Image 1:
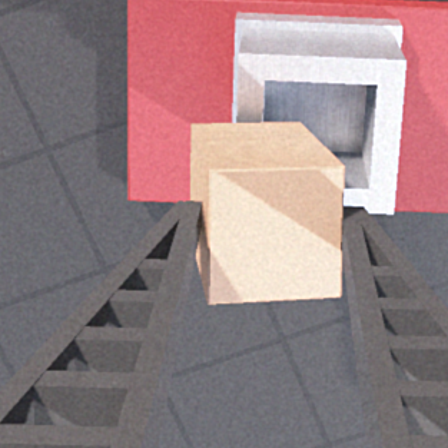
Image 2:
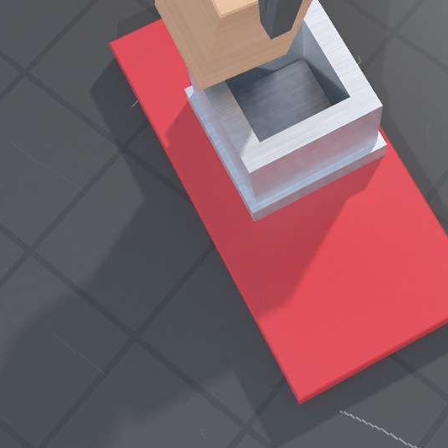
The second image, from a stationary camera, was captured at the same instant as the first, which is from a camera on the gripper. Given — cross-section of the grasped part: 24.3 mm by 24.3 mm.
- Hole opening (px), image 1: (318, 135)
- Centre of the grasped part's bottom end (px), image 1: (244, 176)
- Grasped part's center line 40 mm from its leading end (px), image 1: (275, 232)
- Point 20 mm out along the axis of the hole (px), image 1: (321, 170)
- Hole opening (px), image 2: (281, 78)
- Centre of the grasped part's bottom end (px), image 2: (221, 30)
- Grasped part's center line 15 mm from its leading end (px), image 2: (229, 3)
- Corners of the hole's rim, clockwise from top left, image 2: (213, 59), (302, 16), (350, 96), (259, 142)
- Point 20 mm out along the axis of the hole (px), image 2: (277, 39)
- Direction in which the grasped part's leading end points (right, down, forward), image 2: [-0.23, 0.21, 0.95]
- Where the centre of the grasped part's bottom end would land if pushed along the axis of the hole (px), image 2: (223, 41)
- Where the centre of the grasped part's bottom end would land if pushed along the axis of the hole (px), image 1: (246, 166)
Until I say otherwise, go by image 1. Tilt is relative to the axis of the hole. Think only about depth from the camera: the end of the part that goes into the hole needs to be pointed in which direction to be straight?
Toward the camera
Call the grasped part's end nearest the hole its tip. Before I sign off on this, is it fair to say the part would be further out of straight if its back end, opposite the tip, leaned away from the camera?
No
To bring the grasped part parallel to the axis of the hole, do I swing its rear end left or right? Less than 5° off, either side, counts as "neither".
Left
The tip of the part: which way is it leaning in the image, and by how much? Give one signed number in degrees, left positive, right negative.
10°
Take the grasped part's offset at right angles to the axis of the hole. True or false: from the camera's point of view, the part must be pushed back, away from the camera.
False
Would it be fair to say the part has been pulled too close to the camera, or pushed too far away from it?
pushed
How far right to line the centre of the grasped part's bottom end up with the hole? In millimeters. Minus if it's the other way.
16.4
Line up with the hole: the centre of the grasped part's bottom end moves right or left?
Right
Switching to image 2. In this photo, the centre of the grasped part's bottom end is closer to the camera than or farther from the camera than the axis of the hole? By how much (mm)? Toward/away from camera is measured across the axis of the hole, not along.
Farther, 12.4 mm
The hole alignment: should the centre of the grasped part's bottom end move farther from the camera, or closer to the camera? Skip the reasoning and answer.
Closer
